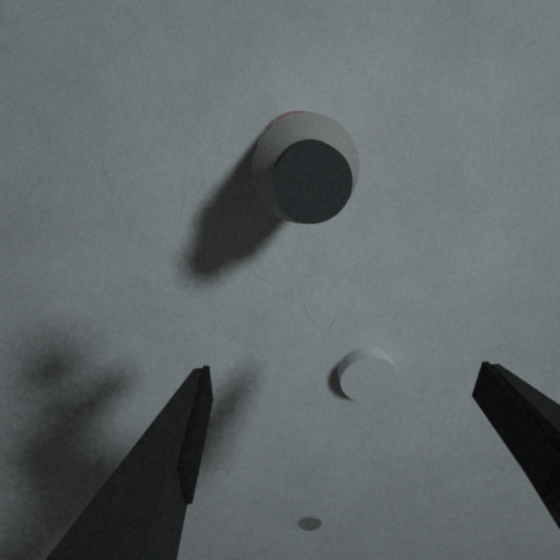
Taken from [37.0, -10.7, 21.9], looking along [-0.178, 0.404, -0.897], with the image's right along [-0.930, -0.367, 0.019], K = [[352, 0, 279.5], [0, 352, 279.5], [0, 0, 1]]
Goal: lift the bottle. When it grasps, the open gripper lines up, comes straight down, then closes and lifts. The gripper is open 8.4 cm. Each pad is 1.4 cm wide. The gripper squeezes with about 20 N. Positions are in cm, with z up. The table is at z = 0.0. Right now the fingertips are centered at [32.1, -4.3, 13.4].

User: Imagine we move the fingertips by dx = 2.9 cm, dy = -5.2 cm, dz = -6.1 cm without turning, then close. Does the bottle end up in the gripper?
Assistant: Yes.
